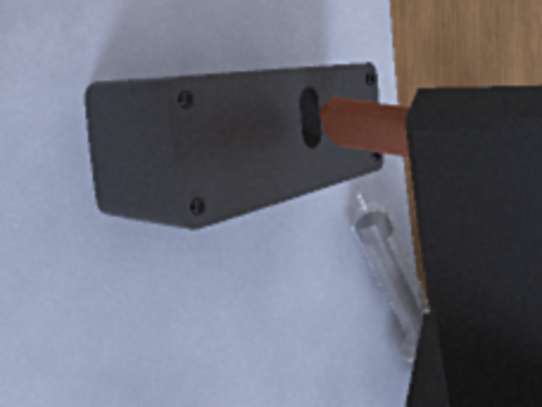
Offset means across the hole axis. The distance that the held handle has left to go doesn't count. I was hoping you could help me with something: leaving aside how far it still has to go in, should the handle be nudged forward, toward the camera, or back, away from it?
back
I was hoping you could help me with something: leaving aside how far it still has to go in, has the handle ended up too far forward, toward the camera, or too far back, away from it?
forward
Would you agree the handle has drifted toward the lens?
Yes
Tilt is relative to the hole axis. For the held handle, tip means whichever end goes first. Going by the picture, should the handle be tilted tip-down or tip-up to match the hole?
tip-down
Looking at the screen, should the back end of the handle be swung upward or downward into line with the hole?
upward
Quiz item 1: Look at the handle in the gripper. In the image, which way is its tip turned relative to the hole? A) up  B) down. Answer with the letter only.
A
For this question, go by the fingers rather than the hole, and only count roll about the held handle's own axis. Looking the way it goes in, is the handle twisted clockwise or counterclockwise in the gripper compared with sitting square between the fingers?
It's twisted counterclockwise in the gripper.
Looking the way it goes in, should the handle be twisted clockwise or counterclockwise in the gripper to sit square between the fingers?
It should be twisted clockwise in the gripper.
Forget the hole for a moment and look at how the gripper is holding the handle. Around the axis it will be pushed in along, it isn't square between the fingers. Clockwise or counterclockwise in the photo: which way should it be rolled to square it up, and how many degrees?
clockwise, 10 degrees
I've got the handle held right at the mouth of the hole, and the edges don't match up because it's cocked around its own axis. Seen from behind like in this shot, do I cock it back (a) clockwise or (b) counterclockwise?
a
